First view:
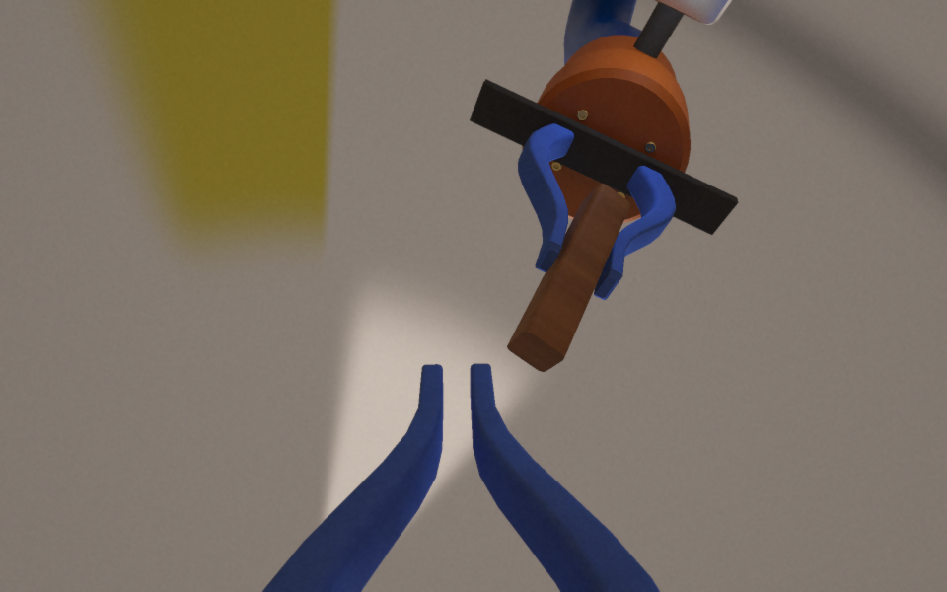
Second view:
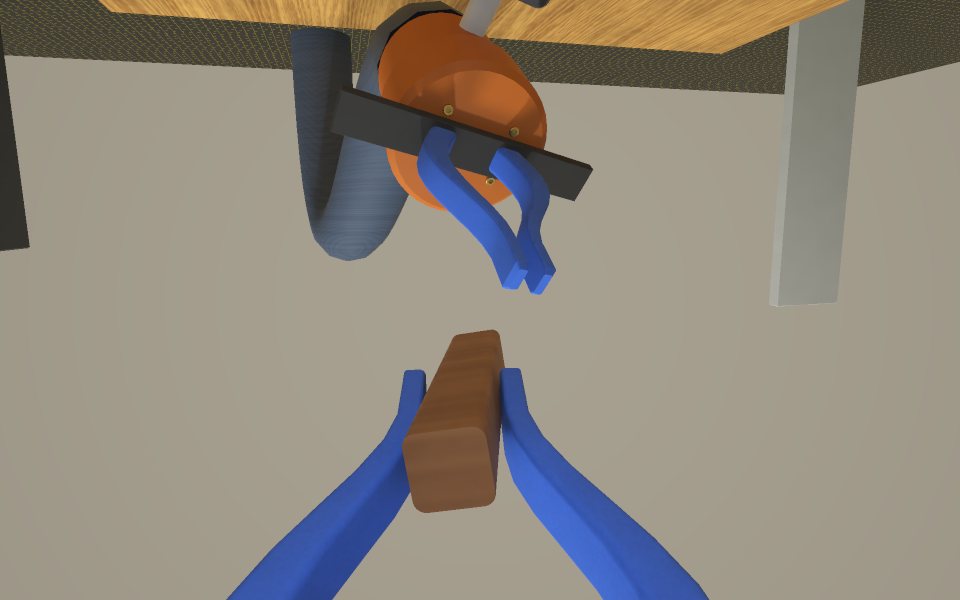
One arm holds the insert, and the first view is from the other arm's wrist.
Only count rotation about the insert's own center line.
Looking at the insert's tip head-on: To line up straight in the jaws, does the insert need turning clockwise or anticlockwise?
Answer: Anticlockwise
